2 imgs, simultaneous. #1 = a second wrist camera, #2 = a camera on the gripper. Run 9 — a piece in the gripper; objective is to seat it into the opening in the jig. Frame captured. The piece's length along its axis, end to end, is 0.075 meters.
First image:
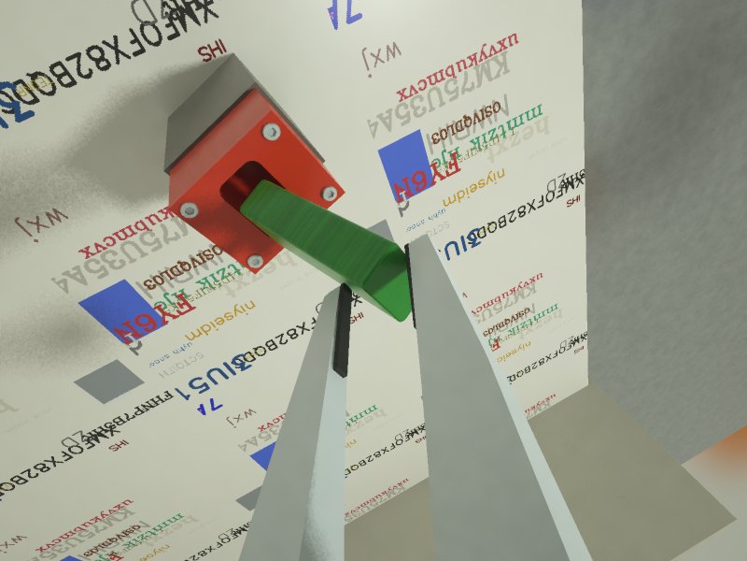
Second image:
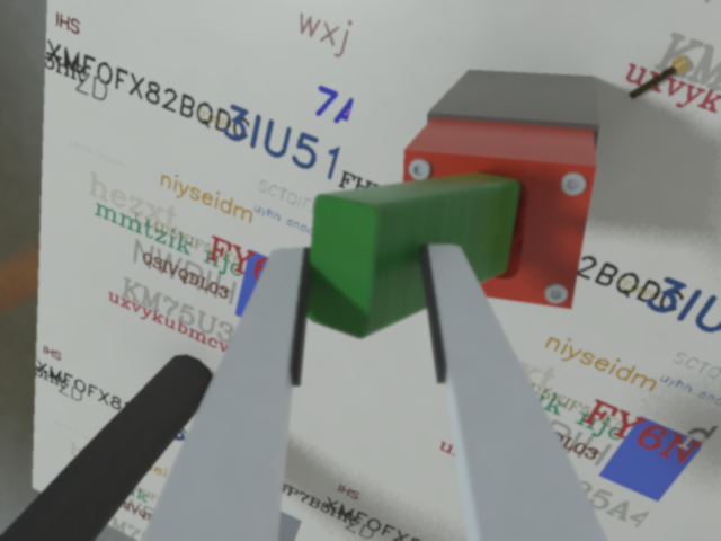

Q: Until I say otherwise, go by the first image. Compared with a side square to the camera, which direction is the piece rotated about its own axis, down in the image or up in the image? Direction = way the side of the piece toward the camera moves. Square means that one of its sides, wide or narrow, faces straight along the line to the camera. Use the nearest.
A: up
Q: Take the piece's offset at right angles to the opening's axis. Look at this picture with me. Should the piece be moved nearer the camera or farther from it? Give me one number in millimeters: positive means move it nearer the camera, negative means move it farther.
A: +4 mm
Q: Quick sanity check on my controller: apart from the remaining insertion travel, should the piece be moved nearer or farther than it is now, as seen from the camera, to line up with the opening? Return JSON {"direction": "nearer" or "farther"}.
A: {"direction": "nearer"}
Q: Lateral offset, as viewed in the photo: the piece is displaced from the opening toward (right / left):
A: Right
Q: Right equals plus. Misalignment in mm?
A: 2 mm
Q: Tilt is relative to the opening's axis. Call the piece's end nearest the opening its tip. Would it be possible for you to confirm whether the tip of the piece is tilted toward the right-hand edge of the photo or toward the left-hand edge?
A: It is tilted toward the left-hand edge.
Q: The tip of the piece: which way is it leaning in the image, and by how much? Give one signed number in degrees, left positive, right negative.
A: 21°
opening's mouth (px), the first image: [263, 201]
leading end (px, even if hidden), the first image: [273, 213]
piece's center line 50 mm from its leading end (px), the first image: [348, 256]
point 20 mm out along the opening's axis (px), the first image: [271, 221]
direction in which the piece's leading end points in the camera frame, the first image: [-0.67, -0.39, 0.63]
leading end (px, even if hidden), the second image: [488, 222]
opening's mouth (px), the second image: [489, 229]
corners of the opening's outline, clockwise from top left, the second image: [459, 175], [530, 181], [517, 280], [452, 272]
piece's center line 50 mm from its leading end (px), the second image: [401, 248]
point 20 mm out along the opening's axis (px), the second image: [481, 255]
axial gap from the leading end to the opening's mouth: 6 mm
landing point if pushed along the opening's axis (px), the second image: [490, 215]
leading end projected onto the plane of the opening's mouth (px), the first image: [270, 207]
